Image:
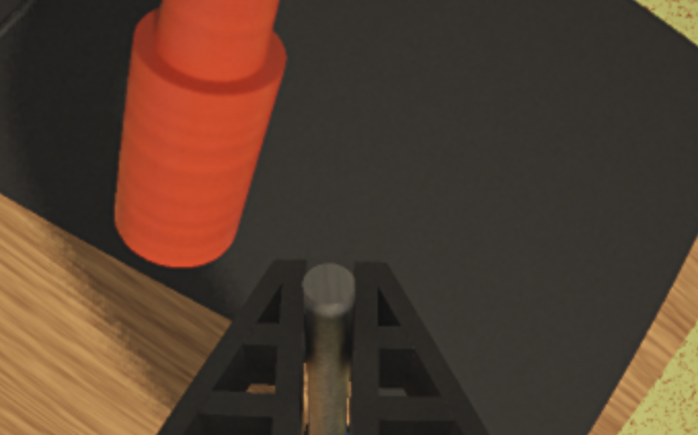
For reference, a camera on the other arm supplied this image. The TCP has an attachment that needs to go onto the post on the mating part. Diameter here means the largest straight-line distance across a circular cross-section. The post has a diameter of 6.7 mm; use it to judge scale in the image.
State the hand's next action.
Tilt the attachment's tail end 15.3° to the left and 2.7° further from the camera, pivoting on its leading end. Shift the attachment 16.8 mm to the right and 5.6 mm further from the camera. Then guide it straight on.

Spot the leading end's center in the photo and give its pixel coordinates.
(175, 218)

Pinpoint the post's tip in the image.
(328, 283)

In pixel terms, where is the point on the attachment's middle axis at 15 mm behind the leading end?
(196, 111)

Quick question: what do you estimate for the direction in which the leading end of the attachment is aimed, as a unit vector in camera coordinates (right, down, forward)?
[-0.26, 0.64, 0.72]

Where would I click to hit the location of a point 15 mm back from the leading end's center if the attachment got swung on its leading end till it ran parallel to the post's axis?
(152, 106)

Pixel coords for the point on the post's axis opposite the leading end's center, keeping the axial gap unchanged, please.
(329, 165)

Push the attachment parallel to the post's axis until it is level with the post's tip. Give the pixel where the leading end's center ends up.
(202, 332)

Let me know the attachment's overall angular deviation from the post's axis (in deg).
15.5
